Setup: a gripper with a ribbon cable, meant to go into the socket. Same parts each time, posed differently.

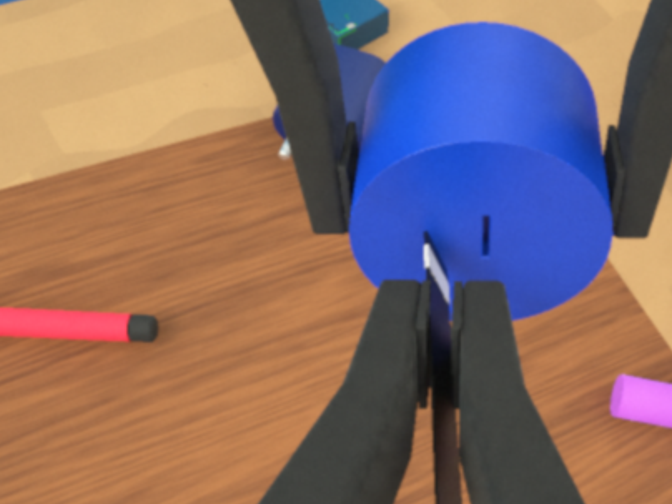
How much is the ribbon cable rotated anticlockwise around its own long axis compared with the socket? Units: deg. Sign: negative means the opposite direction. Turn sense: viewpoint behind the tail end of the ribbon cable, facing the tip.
19
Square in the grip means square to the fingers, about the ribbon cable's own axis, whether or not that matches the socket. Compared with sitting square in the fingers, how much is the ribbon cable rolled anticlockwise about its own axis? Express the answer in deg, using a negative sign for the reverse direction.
19
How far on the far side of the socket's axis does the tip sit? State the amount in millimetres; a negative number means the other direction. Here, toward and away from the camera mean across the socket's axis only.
3.4
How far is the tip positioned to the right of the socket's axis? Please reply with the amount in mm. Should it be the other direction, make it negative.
-9.3
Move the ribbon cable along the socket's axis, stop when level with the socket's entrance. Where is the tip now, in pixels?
(436, 248)

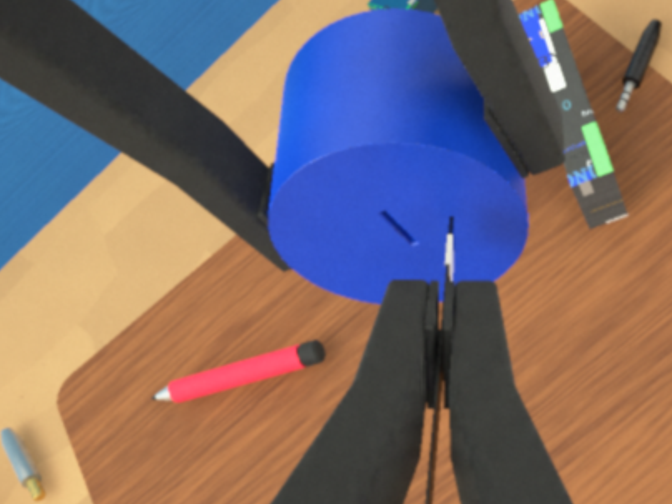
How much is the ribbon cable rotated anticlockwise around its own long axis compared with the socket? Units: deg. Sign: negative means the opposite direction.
-29
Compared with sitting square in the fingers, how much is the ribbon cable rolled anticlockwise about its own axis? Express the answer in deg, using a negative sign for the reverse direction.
0
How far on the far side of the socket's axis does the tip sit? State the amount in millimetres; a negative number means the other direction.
-3.6
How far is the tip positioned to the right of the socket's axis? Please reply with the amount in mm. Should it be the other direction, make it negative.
9.9
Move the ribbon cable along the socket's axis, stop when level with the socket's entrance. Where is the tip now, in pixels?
(451, 216)

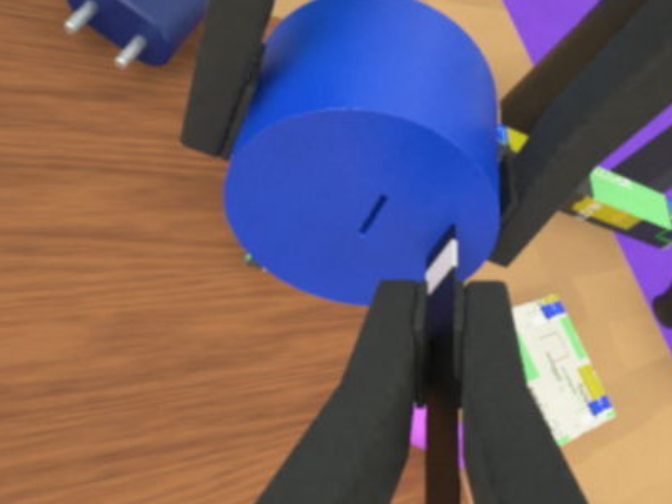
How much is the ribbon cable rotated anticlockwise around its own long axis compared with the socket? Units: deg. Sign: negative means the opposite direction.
0
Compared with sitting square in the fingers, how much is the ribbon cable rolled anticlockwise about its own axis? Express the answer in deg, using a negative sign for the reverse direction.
-29
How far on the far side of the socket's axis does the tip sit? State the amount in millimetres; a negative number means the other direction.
4.6
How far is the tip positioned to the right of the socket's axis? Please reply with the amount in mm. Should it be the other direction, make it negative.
12.6
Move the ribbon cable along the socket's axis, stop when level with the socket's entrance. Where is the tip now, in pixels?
(440, 240)

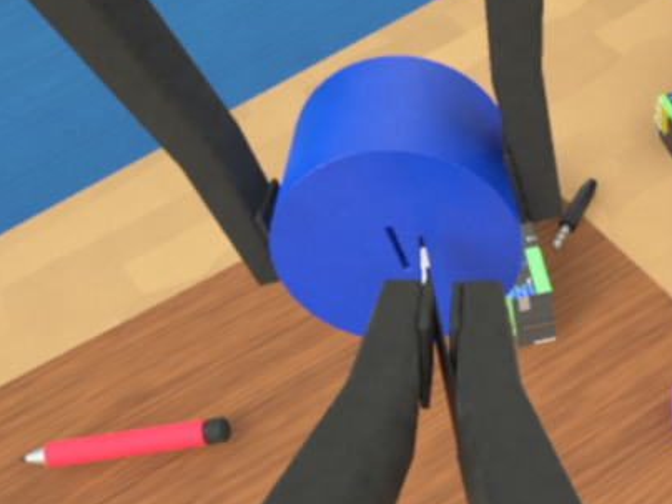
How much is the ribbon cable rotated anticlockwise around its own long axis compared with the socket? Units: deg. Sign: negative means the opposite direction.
-16
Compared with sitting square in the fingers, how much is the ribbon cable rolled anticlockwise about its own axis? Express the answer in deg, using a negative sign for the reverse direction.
1
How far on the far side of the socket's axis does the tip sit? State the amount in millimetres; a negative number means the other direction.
-1.1
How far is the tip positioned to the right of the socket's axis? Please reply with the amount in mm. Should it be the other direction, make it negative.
4.6
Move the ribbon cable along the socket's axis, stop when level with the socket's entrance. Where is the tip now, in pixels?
(422, 246)

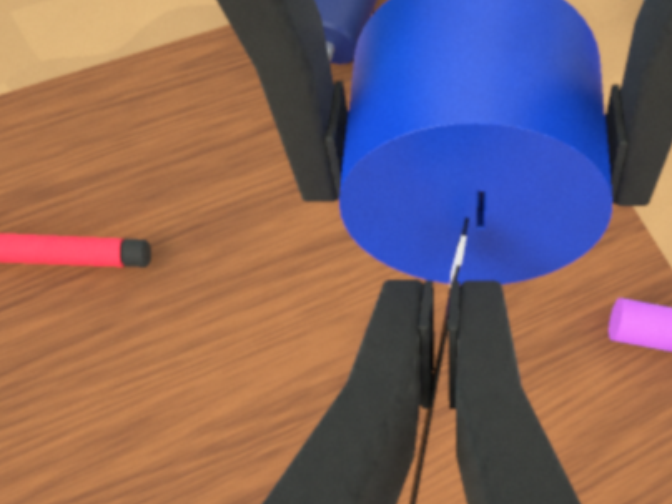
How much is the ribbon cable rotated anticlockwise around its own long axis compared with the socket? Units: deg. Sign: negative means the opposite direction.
-10
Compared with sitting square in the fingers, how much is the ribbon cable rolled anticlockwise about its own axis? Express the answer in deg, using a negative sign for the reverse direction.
-10
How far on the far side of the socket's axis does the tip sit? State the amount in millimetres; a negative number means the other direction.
3.9
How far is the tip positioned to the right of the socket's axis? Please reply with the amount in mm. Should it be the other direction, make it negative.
-3.3
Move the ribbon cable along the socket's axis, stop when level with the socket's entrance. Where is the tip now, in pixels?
(462, 223)

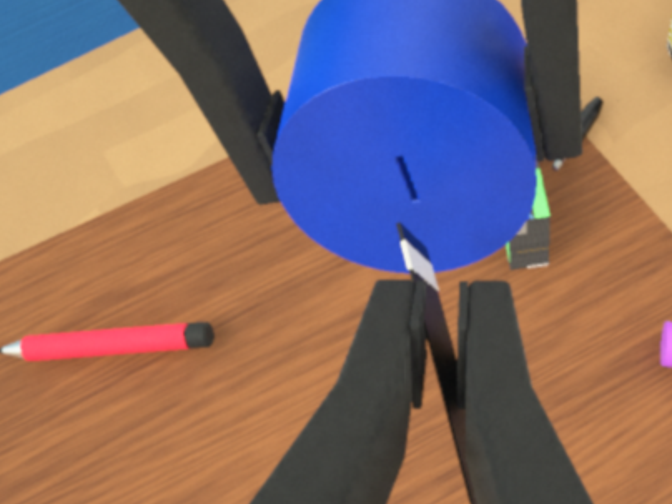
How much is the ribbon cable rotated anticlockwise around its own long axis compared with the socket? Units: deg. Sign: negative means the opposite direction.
14
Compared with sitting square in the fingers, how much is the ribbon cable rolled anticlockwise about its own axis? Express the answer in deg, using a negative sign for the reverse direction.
25
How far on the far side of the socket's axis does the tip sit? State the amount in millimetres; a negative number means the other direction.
4.5
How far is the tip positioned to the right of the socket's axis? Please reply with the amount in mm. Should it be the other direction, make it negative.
1.6
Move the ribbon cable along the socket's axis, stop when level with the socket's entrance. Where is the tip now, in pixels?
(414, 198)

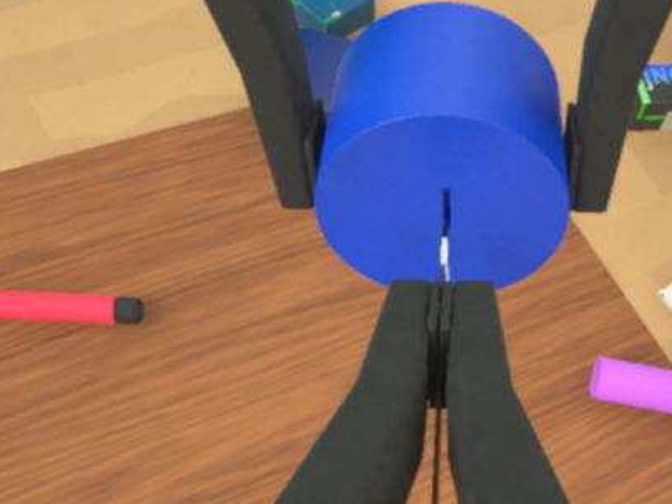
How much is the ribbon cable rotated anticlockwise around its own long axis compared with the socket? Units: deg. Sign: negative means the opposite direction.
0
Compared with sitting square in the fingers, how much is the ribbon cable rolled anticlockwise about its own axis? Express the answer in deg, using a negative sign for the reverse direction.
0
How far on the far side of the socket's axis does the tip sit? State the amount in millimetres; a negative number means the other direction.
0.0
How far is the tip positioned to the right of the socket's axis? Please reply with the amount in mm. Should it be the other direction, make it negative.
0.0
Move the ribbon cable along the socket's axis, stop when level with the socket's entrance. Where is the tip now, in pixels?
(447, 211)
